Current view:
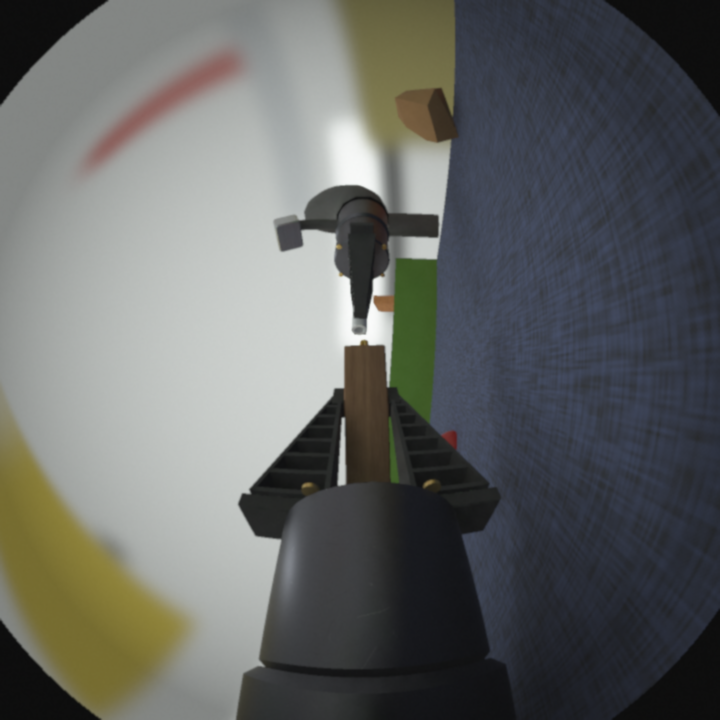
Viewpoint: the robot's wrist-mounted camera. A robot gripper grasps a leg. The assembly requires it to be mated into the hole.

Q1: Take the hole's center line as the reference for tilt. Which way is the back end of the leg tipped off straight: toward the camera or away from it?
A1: The back end is tipped toward the camera.
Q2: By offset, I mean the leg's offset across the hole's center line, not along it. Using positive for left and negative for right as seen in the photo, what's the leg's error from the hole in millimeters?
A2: -4 mm
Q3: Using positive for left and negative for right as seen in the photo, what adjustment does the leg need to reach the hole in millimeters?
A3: +4 mm
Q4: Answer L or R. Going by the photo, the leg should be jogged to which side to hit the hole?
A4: L
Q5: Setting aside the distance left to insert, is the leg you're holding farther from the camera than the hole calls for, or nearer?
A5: Nearer
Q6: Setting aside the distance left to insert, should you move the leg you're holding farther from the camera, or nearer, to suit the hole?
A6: Farther
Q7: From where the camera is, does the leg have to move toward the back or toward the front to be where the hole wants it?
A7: back
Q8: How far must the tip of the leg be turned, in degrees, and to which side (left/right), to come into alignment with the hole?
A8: 2 degrees, right
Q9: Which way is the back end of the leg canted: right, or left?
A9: It's canted right.
